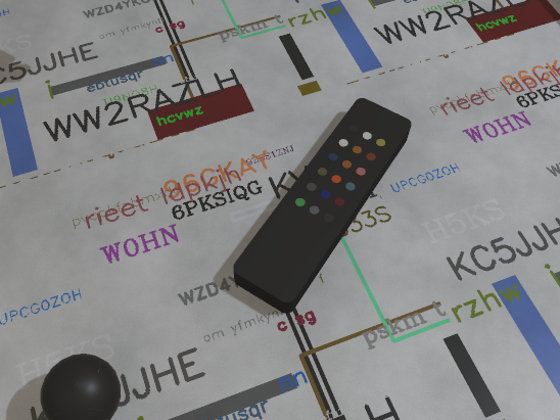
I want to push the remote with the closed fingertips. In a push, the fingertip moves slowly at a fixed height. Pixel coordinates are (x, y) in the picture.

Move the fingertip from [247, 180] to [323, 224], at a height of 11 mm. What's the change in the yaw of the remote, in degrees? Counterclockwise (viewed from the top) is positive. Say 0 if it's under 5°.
22
